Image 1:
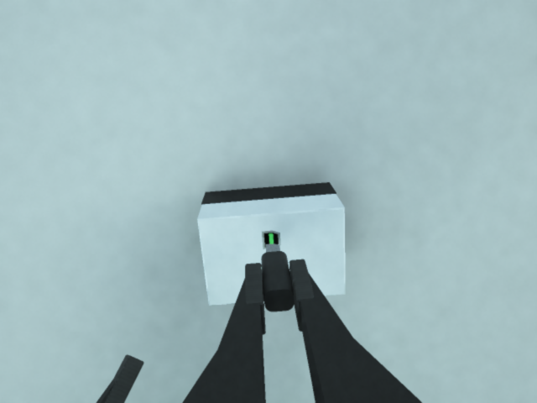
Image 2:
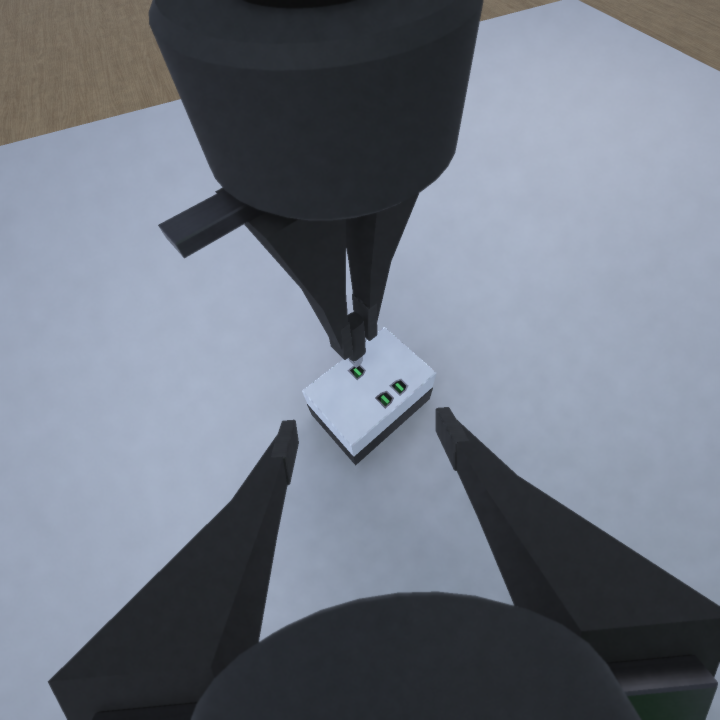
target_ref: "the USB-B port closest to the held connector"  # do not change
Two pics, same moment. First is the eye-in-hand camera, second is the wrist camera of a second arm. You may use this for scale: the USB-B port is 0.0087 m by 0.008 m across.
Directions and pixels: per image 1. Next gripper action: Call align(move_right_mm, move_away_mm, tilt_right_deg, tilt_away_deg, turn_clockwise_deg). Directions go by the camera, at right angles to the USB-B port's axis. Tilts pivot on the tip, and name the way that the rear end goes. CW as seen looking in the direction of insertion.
align(-0.2, 0.2, 0, 0, 0)
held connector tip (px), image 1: (272, 250)
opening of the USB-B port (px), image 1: (271, 239)
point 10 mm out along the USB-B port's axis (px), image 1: (272, 247)
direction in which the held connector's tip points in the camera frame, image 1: [-0.04, -0.32, 0.95]
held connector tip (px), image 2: (356, 361)
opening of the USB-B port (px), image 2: (357, 371)
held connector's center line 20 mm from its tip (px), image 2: (354, 346)
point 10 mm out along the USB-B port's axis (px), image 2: (356, 364)
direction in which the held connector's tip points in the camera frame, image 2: [0.04, 0.49, 0.87]
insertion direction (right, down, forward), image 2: [0.04, 0.49, 0.87]
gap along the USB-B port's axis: 14.5 mm
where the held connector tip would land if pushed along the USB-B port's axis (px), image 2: (357, 370)
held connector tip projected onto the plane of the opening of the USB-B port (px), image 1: (271, 239)
